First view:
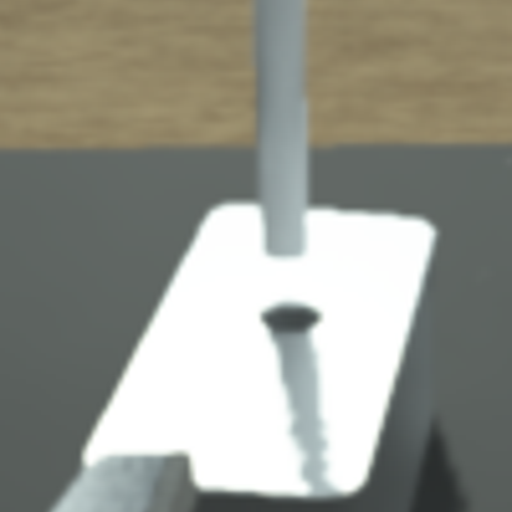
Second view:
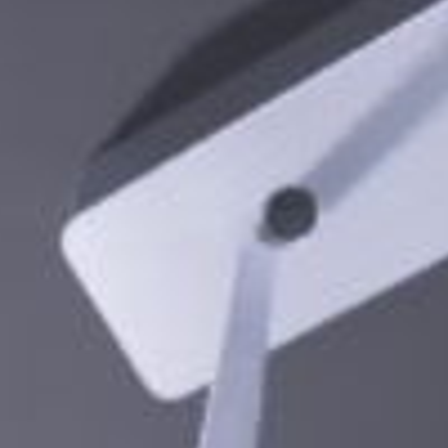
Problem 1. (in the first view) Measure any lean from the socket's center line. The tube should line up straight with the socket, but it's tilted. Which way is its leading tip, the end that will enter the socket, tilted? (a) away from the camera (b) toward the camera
b
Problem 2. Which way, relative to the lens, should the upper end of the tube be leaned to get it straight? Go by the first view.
Toward the lens
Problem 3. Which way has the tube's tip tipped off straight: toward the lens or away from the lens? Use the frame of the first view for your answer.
Toward the lens, by 6°.
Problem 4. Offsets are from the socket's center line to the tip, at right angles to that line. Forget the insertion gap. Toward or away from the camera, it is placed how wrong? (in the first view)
Too far away from the camera
